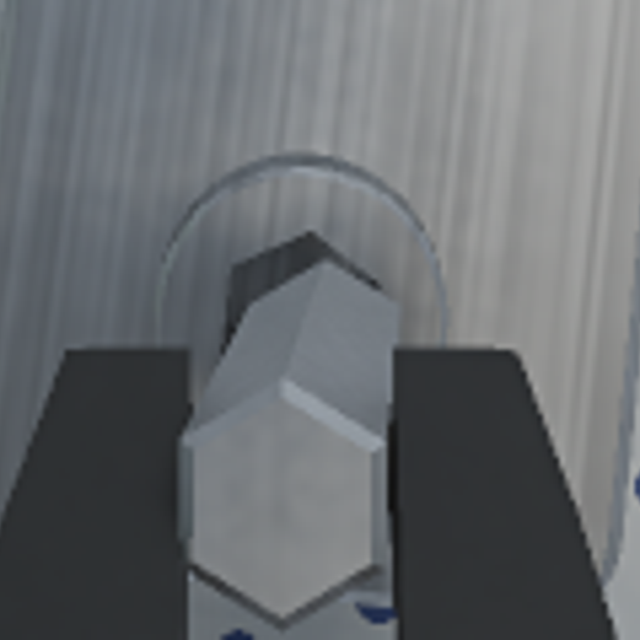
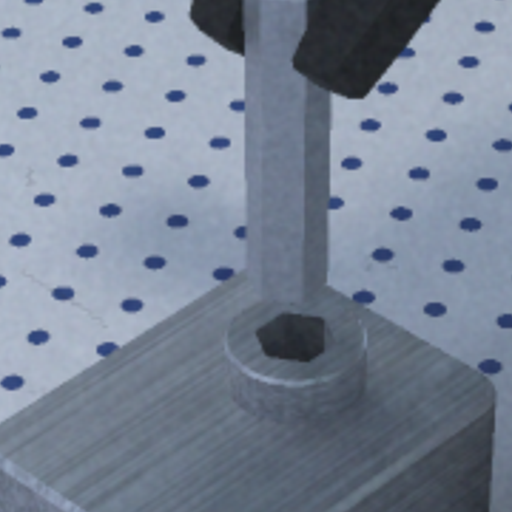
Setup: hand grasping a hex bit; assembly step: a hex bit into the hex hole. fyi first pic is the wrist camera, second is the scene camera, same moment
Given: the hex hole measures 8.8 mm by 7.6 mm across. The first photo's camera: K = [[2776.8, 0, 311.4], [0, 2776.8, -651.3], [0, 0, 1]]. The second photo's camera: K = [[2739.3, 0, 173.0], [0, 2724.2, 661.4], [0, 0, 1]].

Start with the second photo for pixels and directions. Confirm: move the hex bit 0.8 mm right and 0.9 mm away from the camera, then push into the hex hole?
Not yet. That move goes the wrong way. Tilt the hex bit's rear end 3.9° away from the camera, pivoting on its tip. Twist it 6.8° clockwise, as seen from its rear end. Move the hex bit 0.8 mm right and 0.9 mm toward the camera. Then push it straight in.
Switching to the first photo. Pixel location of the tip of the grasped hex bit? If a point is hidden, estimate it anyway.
[325, 349]
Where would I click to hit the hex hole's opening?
[300, 320]
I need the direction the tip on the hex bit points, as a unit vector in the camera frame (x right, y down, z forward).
[0.05, 0.21, 0.98]
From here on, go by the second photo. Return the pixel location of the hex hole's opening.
[295, 337]
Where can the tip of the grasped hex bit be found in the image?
[286, 282]
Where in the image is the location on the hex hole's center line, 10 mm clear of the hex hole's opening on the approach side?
[294, 259]
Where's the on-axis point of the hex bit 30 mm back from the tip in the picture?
[288, 41]
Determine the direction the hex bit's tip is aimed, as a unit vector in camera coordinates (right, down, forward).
[0.03, 0.65, 0.76]
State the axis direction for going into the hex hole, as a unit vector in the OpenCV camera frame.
[0.04, 0.70, 0.71]
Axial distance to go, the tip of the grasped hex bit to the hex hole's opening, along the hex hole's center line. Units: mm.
6.4 mm
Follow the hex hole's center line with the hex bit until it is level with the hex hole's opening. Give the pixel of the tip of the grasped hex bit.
[287, 332]
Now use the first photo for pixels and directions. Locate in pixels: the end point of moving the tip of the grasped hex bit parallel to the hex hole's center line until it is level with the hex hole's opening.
[324, 324]
